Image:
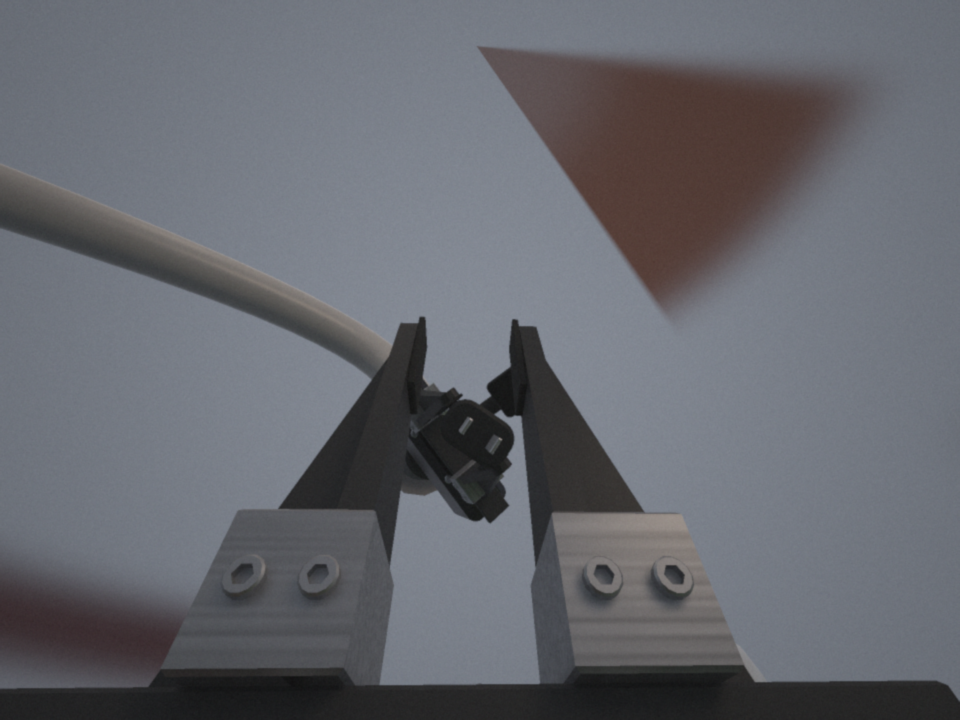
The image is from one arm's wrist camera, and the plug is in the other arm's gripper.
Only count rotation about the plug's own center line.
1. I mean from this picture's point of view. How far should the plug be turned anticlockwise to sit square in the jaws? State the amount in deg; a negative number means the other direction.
-19
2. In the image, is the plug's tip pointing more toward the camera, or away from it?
toward
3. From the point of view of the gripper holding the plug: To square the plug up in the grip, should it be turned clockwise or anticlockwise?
anticlockwise
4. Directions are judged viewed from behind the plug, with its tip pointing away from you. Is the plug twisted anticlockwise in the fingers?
no
